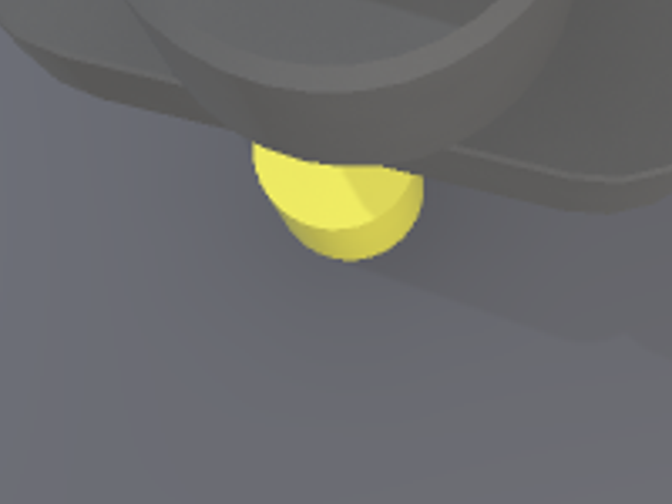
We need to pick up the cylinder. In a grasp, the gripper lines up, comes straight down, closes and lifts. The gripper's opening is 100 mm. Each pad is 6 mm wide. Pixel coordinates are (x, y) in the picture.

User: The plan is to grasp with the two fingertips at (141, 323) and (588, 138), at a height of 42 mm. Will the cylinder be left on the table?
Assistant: Yes
